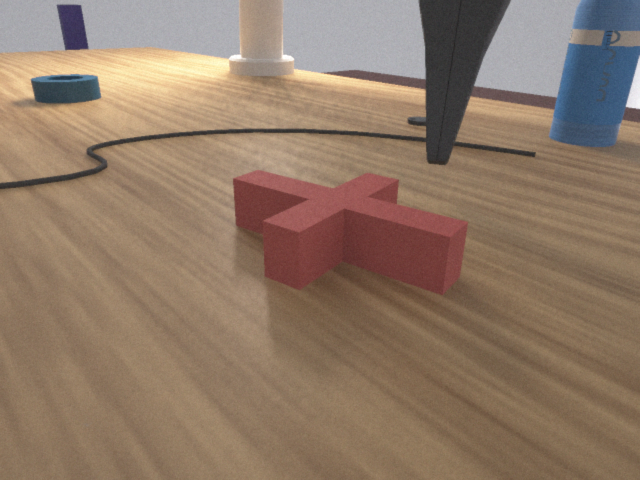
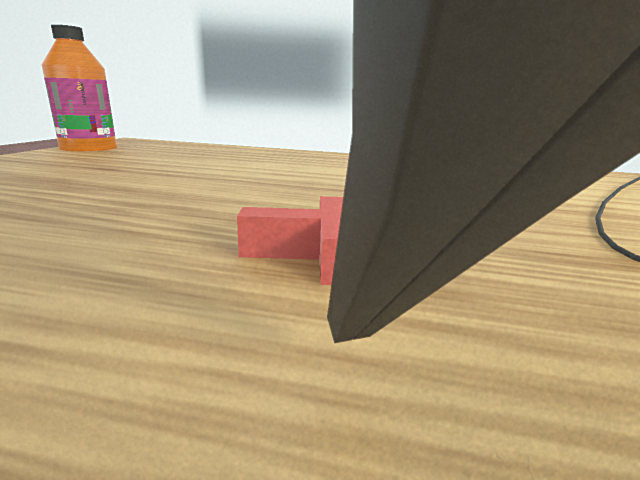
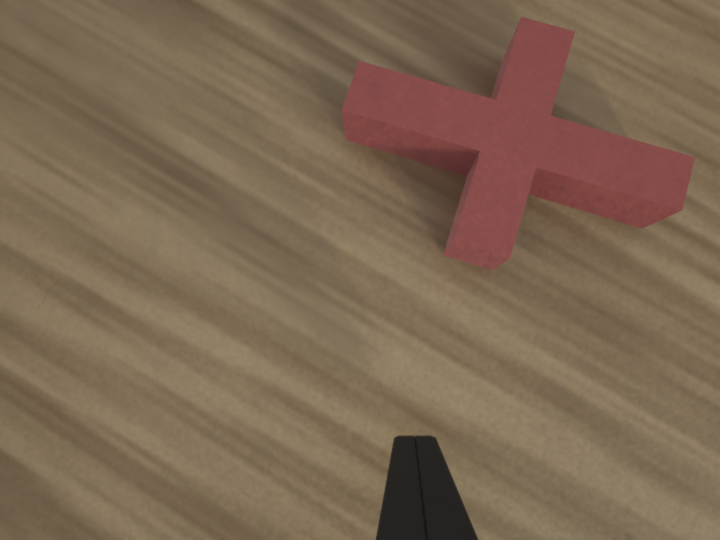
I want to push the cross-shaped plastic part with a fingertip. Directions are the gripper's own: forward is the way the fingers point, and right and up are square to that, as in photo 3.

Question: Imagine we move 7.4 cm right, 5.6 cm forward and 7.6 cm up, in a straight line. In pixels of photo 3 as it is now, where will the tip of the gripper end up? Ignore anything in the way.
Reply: (663, 99)

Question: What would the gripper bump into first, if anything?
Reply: The cross-shaped plastic part

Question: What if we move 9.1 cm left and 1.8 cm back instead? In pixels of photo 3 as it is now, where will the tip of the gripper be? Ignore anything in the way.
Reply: (23, 502)

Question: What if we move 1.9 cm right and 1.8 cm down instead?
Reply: (481, 493)
